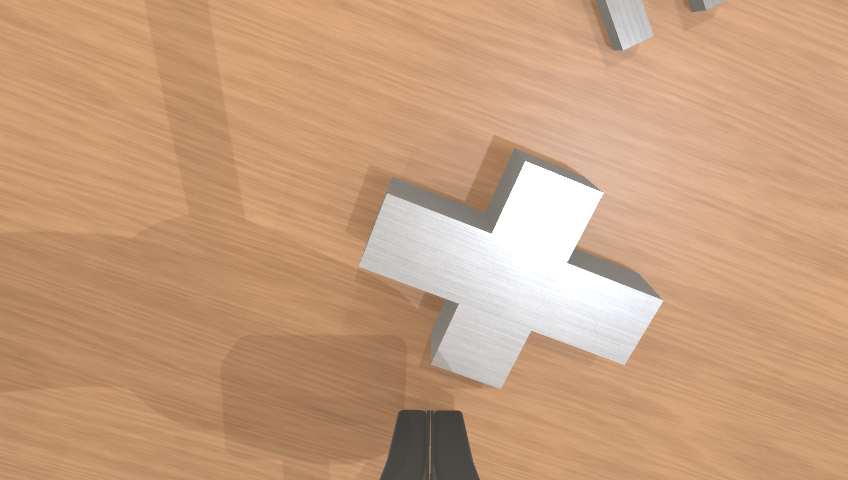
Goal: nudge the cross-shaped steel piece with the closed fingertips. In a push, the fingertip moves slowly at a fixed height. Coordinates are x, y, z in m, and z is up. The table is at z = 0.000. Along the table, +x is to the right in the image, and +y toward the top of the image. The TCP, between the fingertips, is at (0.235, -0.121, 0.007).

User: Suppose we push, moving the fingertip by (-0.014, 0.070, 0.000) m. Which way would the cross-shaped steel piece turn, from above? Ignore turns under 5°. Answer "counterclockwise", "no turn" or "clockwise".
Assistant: clockwise

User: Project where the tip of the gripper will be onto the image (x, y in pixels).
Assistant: (380, 217)

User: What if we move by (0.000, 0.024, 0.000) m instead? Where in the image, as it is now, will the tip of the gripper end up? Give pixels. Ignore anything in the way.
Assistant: (430, 360)

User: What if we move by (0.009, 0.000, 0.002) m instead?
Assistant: (457, 428)
